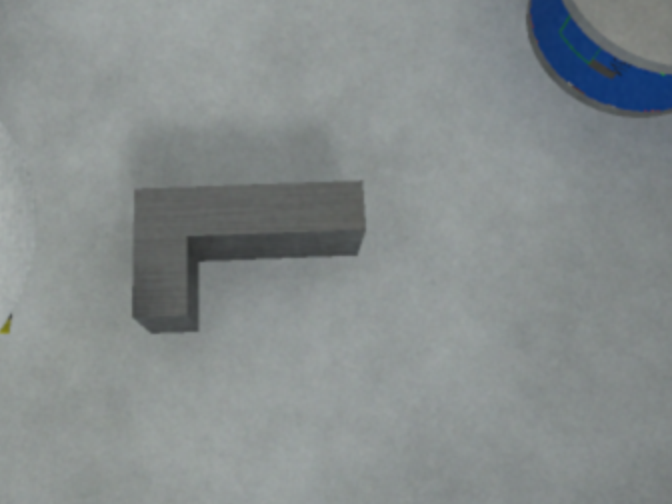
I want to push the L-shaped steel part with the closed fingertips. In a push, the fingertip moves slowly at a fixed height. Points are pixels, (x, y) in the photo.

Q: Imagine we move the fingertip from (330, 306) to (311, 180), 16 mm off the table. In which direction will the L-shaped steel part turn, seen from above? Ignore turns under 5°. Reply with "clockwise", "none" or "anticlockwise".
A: anticlockwise

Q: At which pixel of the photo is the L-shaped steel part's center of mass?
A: (230, 240)

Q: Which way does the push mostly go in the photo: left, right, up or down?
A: up
